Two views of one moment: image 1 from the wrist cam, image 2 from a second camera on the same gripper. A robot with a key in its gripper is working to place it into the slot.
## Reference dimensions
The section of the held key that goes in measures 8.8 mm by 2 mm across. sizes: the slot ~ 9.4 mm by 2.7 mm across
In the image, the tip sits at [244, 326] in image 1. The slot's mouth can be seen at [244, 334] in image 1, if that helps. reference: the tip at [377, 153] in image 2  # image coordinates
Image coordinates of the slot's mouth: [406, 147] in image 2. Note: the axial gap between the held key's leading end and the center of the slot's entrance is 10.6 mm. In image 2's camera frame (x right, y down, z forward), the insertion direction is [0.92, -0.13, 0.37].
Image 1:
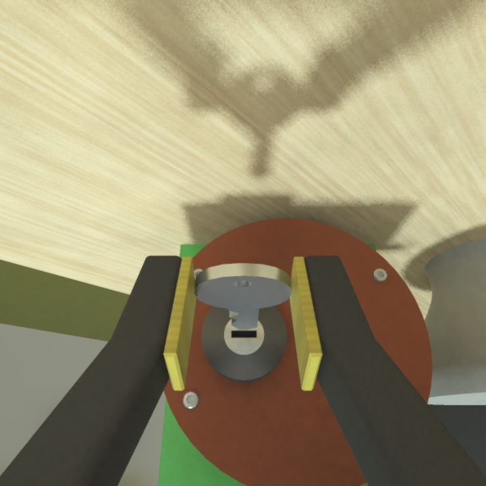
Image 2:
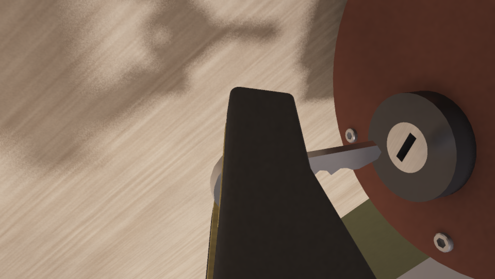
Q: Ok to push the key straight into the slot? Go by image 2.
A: Yes. It's lined up and straight, so push it straight in.
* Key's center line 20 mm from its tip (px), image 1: [243, 308]
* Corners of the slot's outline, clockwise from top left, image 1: [231, 330], [256, 330], [256, 337], [231, 337]
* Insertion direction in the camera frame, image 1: [0.00, 0.47, 0.88]
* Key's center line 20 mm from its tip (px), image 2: [316, 164]
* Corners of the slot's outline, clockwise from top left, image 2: [410, 132], [416, 138], [401, 162], [396, 156]
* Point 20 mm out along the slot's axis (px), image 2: [349, 158]
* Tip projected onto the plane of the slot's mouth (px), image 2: [405, 147]
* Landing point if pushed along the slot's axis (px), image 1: [244, 334]
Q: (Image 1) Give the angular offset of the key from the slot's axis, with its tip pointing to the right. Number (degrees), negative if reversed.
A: 0
